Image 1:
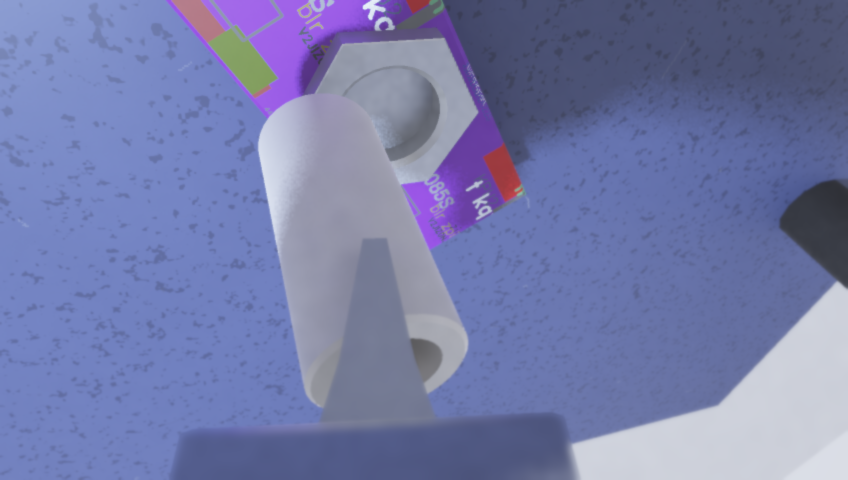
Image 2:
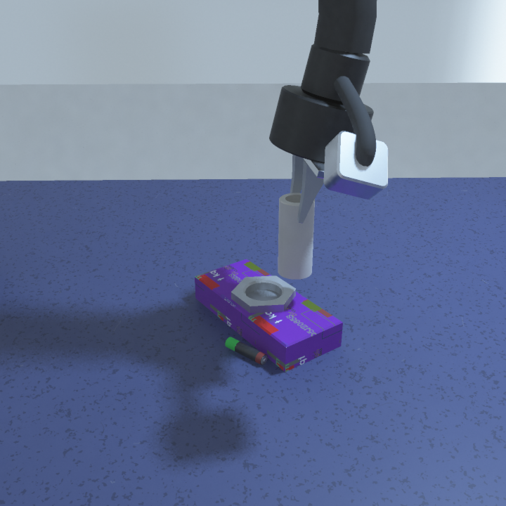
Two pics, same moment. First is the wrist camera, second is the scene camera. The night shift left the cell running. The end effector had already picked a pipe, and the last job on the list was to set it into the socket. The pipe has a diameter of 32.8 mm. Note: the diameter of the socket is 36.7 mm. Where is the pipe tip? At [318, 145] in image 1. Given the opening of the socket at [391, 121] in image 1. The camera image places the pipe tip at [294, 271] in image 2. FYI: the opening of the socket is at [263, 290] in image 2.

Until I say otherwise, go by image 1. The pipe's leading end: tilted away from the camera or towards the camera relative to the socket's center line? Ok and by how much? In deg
2 degrees towards
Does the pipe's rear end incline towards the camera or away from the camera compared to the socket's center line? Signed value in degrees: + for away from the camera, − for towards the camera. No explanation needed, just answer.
+2
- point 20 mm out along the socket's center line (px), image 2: [263, 272]
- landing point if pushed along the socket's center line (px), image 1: [303, 98]
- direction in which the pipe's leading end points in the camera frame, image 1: [-0.31, -0.70, 0.65]
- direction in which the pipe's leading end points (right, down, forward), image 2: [0.00, 0.90, 0.43]
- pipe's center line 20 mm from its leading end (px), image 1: [333, 190]
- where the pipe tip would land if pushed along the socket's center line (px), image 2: [294, 294]
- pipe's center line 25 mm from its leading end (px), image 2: [295, 248]
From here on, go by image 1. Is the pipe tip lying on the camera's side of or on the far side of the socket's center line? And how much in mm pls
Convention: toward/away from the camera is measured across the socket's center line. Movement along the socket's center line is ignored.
20.3 mm to the camera's side
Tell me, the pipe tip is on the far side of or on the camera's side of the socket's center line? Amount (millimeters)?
20.3 mm to the camera's side
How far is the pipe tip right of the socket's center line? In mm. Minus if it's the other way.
-23.3
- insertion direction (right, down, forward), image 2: [0.00, 0.89, 0.46]
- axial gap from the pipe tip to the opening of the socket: 25.7 mm
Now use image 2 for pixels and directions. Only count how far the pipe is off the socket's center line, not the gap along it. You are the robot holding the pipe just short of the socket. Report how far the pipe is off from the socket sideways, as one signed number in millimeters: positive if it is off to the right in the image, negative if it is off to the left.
+30.1 mm
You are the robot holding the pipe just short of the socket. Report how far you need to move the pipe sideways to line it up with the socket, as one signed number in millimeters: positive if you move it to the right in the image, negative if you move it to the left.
-30.1 mm
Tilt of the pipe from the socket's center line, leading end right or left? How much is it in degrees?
0 degrees
